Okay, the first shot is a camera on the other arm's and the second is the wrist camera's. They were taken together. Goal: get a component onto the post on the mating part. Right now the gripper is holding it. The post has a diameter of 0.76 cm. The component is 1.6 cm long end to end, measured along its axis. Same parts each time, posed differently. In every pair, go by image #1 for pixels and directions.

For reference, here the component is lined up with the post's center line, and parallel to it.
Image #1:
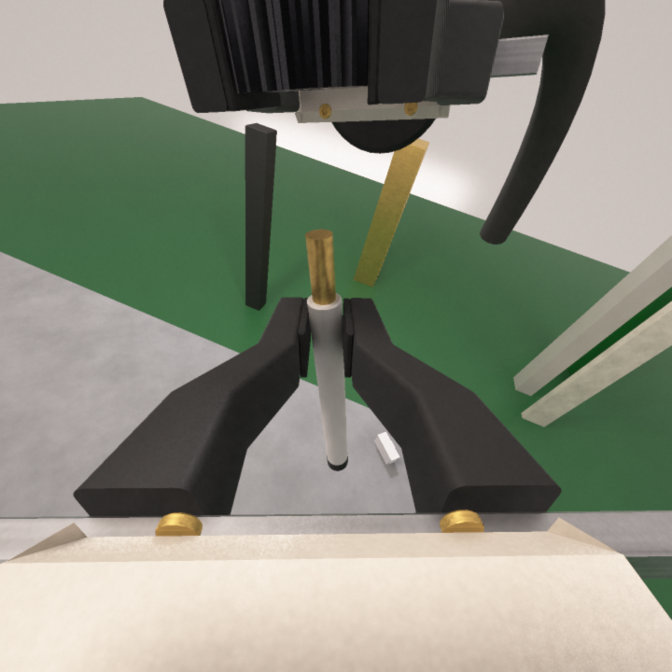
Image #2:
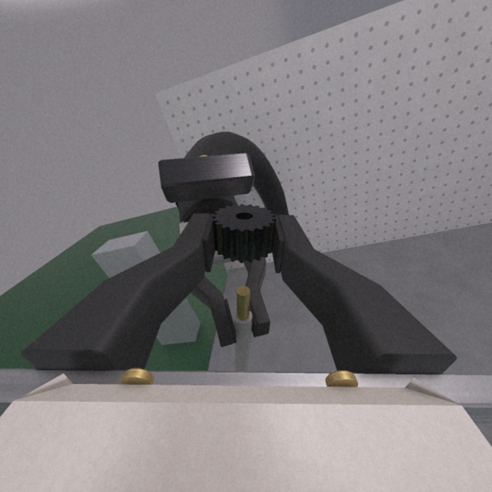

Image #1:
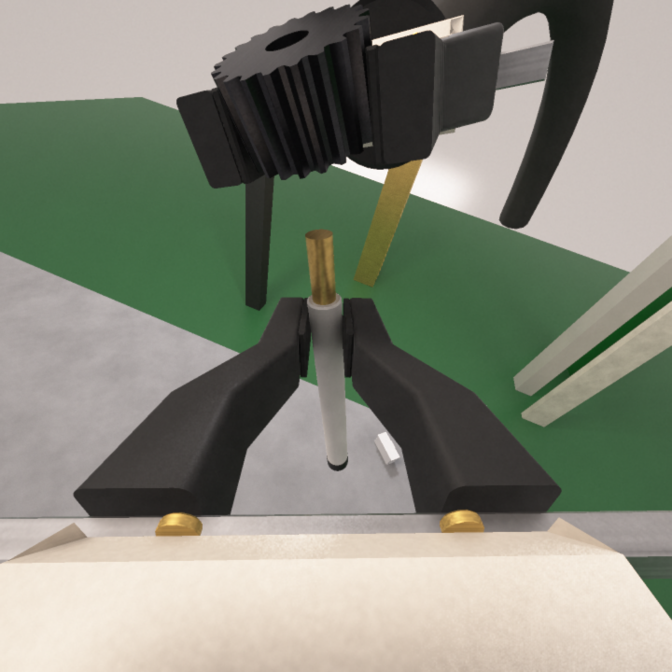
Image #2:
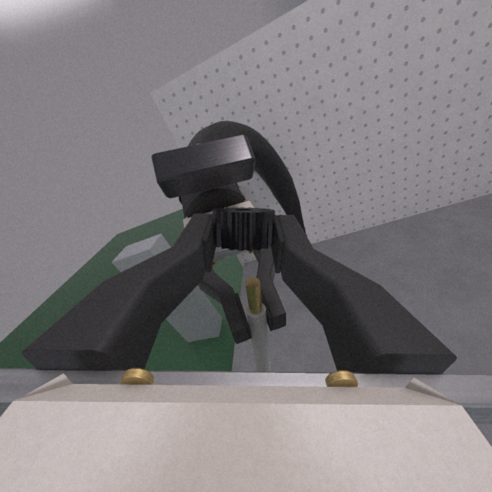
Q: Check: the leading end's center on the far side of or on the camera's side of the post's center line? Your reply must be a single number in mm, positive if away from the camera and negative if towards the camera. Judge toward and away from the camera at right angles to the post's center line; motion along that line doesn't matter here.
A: -4.7
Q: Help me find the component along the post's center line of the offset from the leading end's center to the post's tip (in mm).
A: 21.8 mm

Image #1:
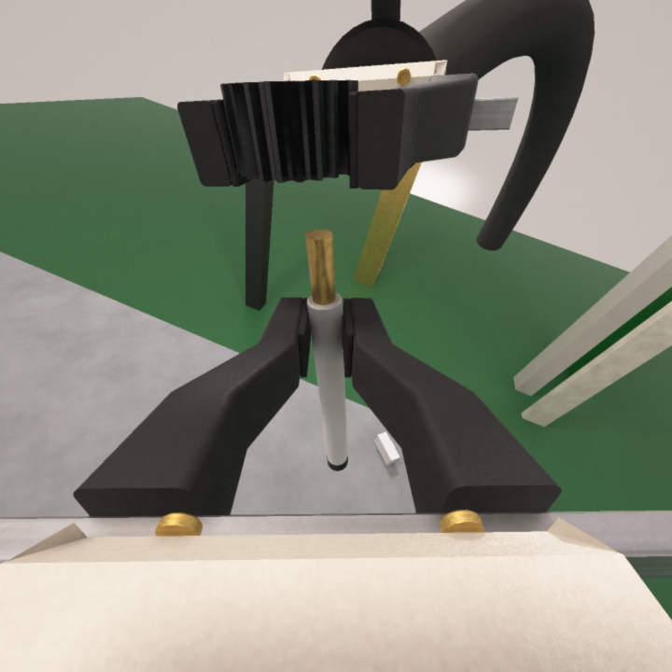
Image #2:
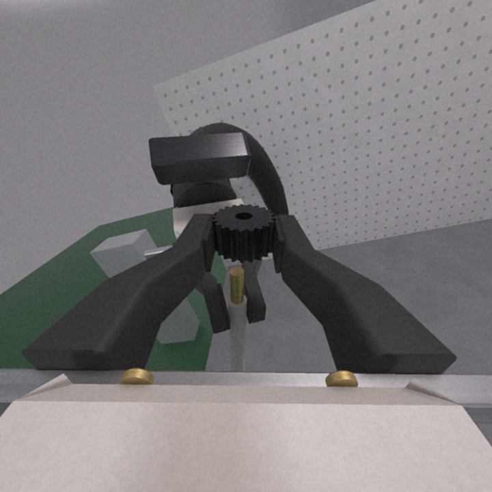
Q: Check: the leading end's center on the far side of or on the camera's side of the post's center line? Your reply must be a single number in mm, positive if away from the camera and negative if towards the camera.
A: 1.0
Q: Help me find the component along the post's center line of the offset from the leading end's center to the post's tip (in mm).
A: 15.8 mm
